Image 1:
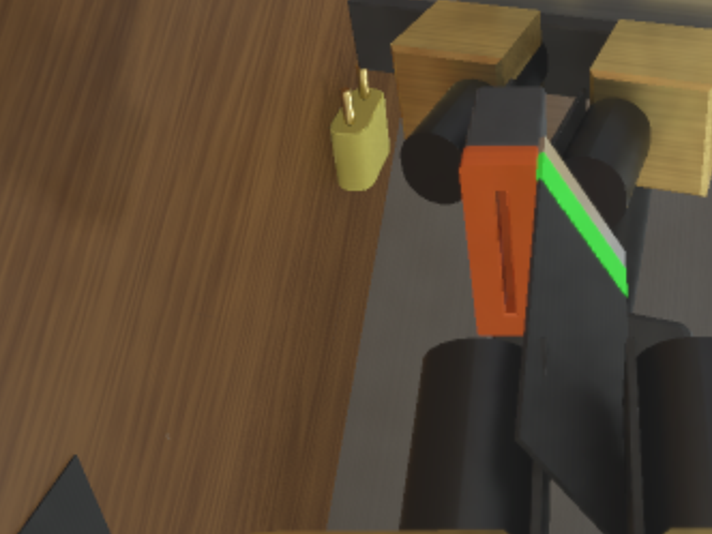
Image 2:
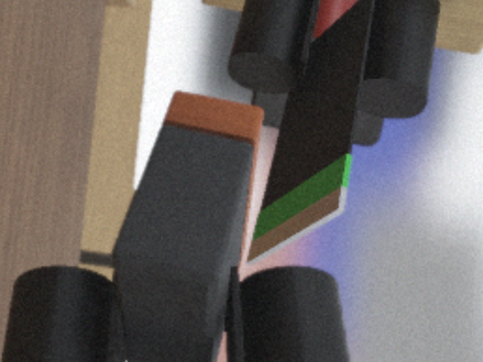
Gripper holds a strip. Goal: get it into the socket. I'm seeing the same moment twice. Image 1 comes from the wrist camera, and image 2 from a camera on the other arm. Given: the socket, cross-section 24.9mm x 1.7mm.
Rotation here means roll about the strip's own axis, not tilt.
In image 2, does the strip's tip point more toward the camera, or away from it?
toward

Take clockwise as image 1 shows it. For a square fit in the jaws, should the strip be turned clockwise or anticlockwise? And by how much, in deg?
29 degrees clockwise

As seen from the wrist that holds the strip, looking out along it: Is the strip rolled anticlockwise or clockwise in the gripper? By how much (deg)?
29 degrees anticlockwise
